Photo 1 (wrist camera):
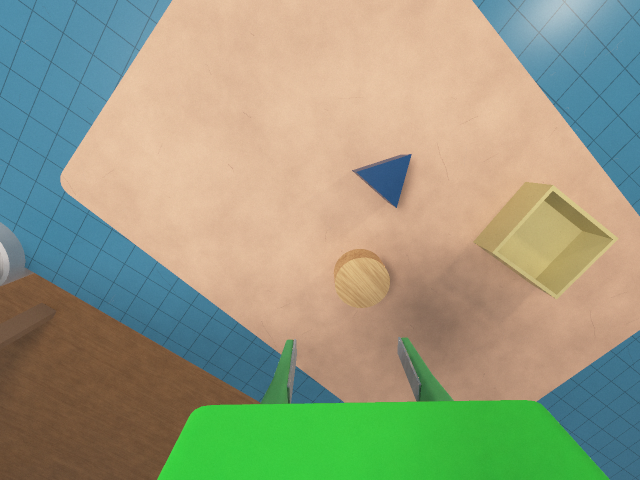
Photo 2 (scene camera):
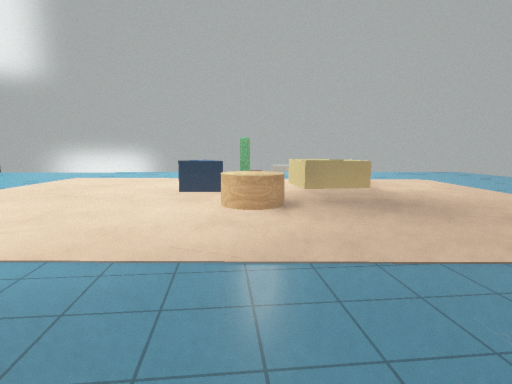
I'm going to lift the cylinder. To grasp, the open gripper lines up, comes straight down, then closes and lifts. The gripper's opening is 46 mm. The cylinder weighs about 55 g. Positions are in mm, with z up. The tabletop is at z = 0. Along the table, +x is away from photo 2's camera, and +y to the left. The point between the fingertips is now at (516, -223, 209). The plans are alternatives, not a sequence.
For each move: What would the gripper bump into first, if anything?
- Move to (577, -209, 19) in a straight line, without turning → The triangular plastic block
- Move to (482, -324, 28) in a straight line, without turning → Nothing
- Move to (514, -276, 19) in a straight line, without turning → The cylinder
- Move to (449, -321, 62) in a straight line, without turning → Nothing
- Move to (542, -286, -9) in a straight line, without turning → The cylinder
